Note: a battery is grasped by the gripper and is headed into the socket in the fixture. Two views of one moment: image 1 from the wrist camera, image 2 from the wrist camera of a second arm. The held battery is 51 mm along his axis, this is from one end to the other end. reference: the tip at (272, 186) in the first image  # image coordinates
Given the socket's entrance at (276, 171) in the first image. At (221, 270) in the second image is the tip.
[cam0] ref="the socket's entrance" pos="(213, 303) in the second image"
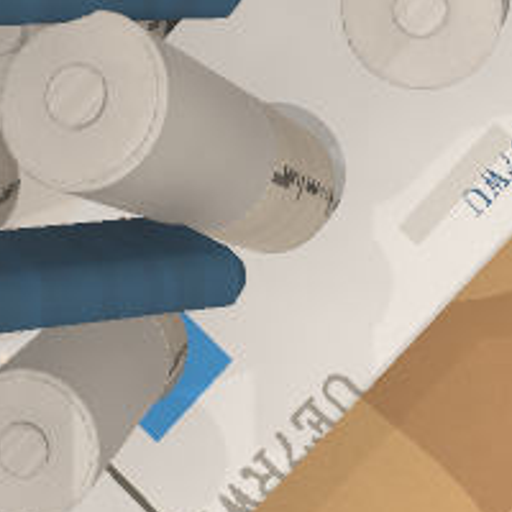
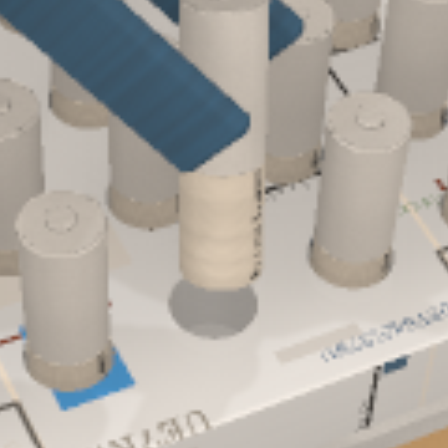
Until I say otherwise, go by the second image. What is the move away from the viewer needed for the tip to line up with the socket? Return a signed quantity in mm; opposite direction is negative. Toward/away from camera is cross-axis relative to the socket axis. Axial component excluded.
0
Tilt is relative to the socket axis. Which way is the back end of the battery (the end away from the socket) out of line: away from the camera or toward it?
Away from the camera
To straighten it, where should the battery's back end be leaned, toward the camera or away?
It should be leaned toward the camera.
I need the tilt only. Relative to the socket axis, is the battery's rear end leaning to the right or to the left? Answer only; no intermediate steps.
left
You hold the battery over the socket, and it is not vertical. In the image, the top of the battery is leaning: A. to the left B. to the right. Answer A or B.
A
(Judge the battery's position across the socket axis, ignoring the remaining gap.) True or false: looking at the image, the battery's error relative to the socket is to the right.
True
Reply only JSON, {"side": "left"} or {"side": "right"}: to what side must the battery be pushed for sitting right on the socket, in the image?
{"side": "left"}
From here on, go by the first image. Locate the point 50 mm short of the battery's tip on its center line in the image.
(79, 97)
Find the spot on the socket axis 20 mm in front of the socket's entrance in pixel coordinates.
(245, 204)
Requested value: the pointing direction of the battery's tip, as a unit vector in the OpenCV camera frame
[0.35, 0.32, 0.88]
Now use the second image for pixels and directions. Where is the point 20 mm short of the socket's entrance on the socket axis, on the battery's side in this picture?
(216, 228)
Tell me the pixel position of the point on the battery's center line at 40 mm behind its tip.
(223, 54)
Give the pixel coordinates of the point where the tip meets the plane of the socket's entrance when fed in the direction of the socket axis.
(219, 305)
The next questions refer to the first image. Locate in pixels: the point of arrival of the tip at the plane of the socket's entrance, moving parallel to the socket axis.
(286, 171)
